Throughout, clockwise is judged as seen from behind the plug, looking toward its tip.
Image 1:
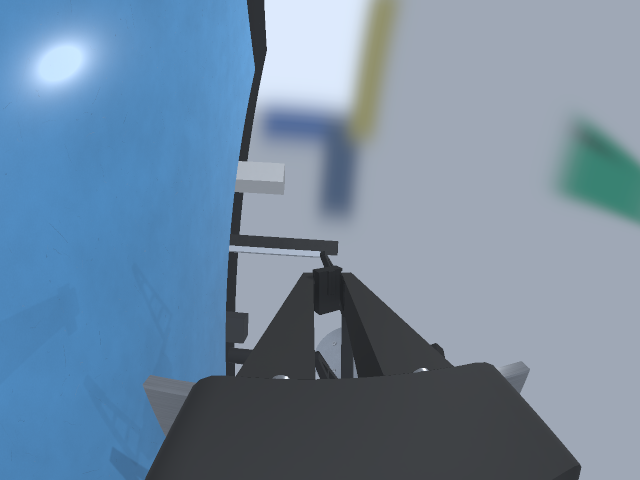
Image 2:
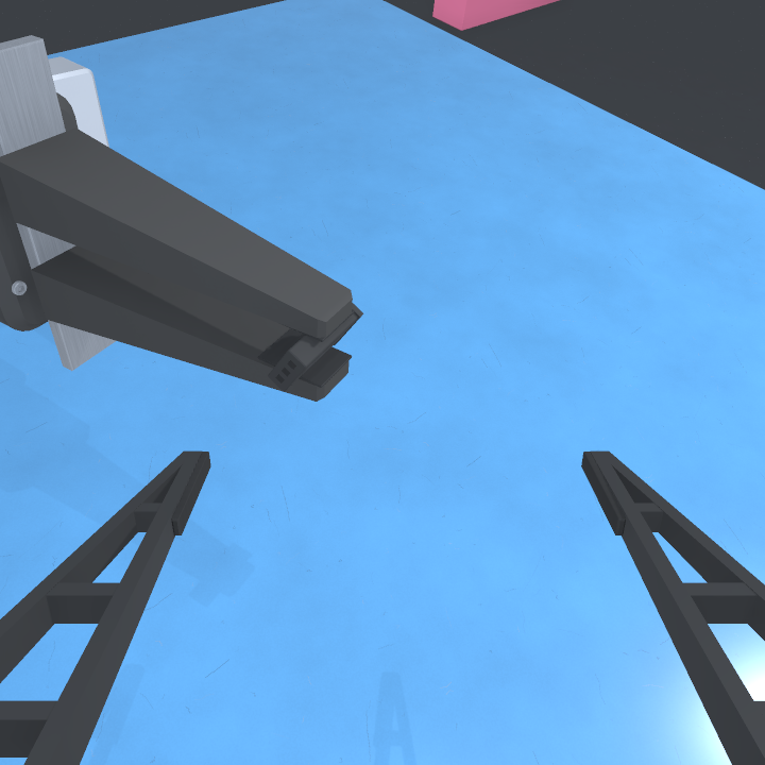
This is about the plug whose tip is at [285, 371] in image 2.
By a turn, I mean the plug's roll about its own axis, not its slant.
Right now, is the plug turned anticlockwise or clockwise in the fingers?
Anticlockwise
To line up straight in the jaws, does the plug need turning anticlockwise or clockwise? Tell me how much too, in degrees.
Clockwise, 30°
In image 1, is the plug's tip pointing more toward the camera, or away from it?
Away
